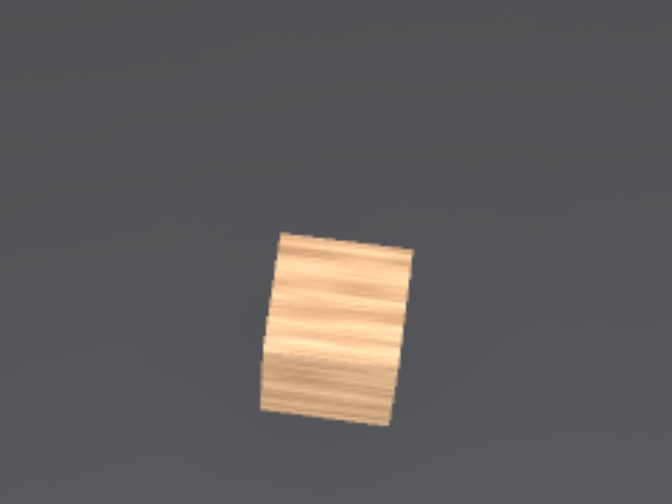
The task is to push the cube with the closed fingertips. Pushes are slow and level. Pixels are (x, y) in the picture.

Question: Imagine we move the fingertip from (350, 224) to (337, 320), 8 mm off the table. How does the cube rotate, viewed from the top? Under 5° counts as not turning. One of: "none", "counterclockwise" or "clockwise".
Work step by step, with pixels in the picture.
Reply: In the picture, it goes mostly down.
The center of mass is at (335, 331). Projected to the push's height, it's at (333, 347).
The push's line passes through the center of mass.
Pushing down, through the center of mass, slides it with almost no turn.
Answer: none
